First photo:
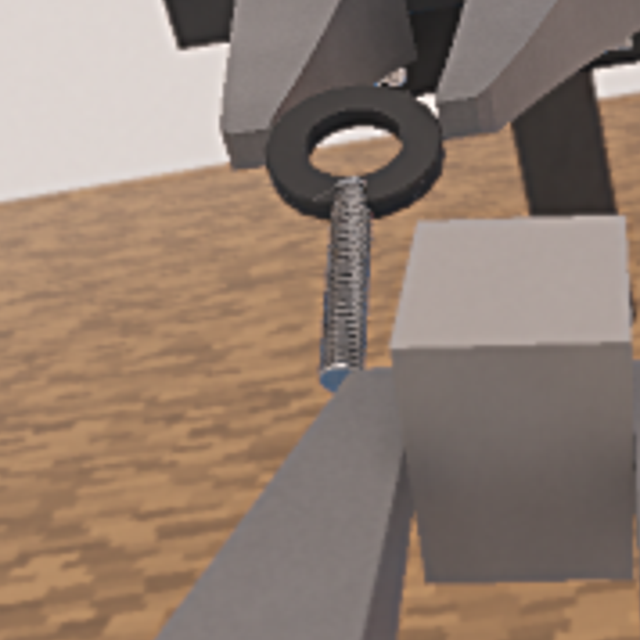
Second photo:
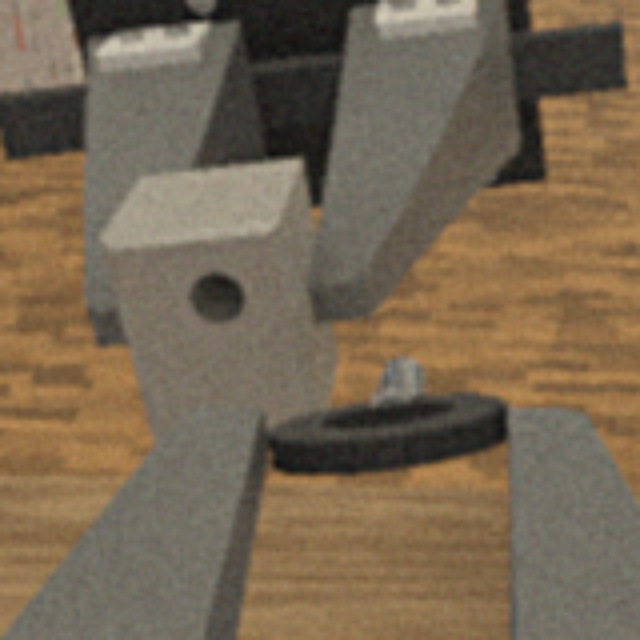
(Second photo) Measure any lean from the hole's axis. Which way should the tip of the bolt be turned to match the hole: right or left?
Left
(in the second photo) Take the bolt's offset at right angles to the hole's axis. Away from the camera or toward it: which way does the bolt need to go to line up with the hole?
toward
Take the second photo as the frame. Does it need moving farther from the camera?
No.
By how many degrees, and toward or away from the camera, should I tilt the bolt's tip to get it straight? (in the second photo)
17 degrees, toward the camera.
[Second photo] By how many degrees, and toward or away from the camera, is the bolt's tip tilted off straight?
17 degrees, away from the camera.
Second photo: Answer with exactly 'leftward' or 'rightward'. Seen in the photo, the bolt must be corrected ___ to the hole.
leftward
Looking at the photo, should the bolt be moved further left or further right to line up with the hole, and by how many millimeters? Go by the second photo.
Further left, 22.2 mm
